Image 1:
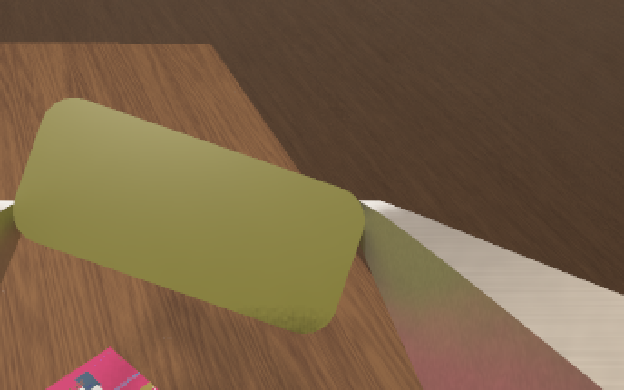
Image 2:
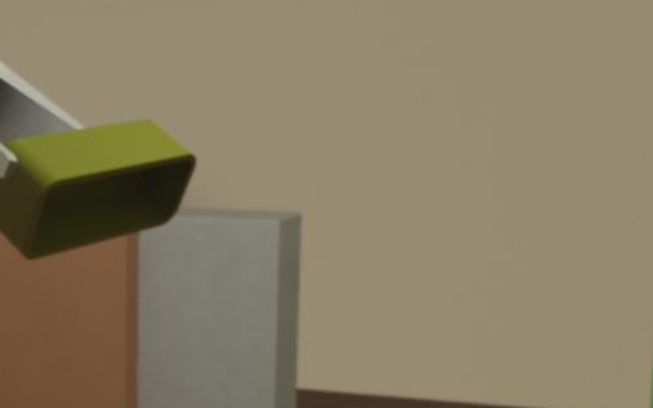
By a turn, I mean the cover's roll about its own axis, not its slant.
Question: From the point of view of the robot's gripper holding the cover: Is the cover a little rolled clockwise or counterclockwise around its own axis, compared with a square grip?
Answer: clockwise

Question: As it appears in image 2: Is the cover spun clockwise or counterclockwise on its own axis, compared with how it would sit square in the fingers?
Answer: counterclockwise
